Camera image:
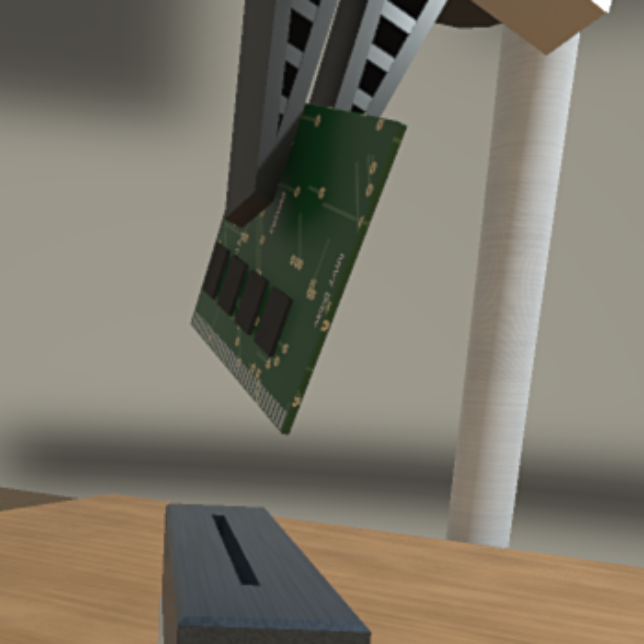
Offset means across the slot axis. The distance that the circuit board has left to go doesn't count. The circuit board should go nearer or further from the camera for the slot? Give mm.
Nearer, 18.6 mm.
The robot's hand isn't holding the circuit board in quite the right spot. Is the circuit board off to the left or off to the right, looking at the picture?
It's off to the left.
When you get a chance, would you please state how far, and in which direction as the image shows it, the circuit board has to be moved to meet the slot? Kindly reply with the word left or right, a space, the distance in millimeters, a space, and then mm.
right 2.1 mm
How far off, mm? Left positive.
2.1 mm
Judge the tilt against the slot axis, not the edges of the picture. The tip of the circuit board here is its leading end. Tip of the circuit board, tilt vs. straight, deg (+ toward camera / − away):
-15°
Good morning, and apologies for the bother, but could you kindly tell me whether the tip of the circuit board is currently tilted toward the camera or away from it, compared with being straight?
Away
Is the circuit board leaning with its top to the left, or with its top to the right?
Top to the right
